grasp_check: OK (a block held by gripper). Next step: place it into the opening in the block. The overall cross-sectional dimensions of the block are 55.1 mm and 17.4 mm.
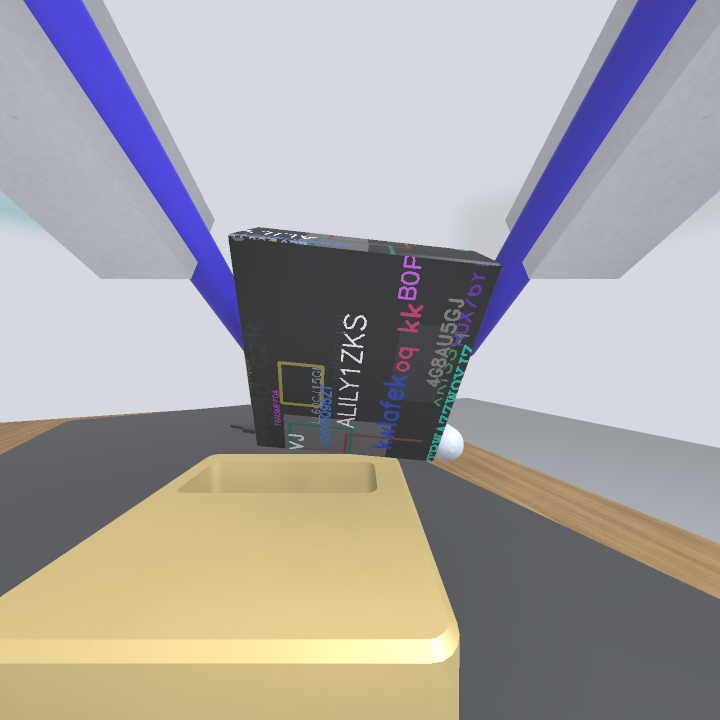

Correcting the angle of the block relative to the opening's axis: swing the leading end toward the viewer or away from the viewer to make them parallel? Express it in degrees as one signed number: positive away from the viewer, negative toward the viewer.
-29.7
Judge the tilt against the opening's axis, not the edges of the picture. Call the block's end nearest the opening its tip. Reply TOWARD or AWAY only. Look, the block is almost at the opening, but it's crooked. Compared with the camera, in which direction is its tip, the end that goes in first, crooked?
AWAY
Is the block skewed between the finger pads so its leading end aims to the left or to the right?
Left
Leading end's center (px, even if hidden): [347, 433]
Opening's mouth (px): [285, 475]
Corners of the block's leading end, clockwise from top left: [273, 409], [423, 423], [432, 461], [257, 445]
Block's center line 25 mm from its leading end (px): [354, 371]
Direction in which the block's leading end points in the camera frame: [-0.10, 0.86, 0.51]
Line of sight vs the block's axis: 44.2°
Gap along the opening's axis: 13.7 mm
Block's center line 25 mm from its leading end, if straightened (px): [347, 359]
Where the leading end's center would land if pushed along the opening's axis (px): [347, 474]
